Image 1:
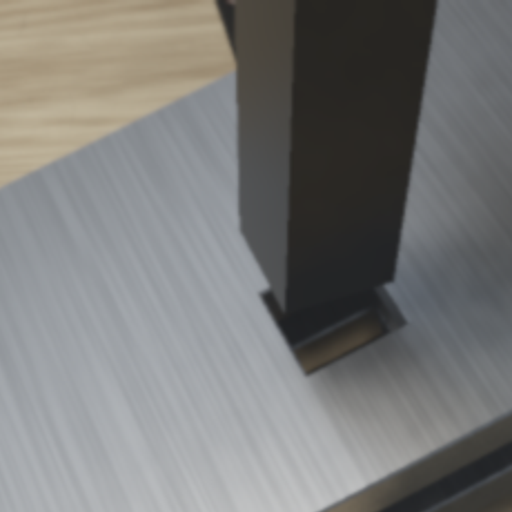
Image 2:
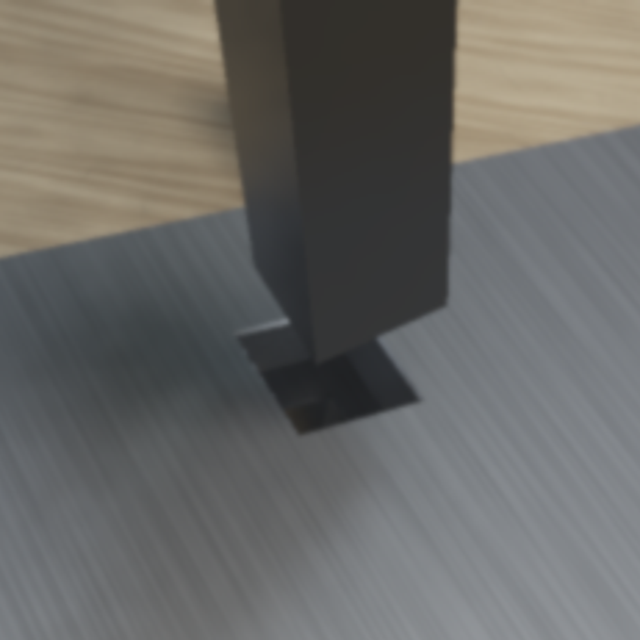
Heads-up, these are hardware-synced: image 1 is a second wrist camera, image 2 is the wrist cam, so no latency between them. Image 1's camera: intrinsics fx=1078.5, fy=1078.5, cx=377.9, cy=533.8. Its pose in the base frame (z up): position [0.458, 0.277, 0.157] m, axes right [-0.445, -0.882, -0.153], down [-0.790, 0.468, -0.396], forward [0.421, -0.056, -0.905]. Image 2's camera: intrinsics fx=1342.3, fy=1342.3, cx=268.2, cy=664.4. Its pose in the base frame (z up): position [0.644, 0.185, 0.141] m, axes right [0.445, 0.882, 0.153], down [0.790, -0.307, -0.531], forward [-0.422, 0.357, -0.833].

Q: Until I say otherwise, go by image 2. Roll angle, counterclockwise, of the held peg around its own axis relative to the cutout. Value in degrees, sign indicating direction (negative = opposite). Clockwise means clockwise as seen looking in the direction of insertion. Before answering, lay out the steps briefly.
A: Across its leading end, its midline runs from [284, 314] to [413, 257]
Matched to the cutout, that would run from [285, 315] to [412, 256]
So it's rolled about 1° clockwise
Answer: -1
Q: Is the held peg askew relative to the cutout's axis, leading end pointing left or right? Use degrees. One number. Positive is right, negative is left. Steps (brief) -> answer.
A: Leading end at [349, 285]
30 mm back along its center line: [334, 55]
If it were straight, that would be at [415, 33]
The difference has a component of 72.1 px left
At about 11.04 px/mm, that's 72.1 / 11.04 = 6.5 mm
Its upper end leans asin(6.5 / 30) = 13° that way, so its leading end points right
Answer: 13
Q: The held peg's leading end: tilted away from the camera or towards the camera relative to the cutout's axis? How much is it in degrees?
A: Away, 9°
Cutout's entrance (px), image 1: [332, 307]
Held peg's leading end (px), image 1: [316, 255]
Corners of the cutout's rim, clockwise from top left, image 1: [260, 294], [358, 243], [408, 321], [306, 374]
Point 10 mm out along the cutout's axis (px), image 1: [318, 264]
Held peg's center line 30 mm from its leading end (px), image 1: [328, 60]
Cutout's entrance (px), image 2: [328, 366]
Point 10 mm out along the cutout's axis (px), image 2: [345, 302]
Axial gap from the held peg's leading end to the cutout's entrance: 12.2 mm
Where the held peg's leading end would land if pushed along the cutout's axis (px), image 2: [328, 365]
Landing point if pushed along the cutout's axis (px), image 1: [333, 308]
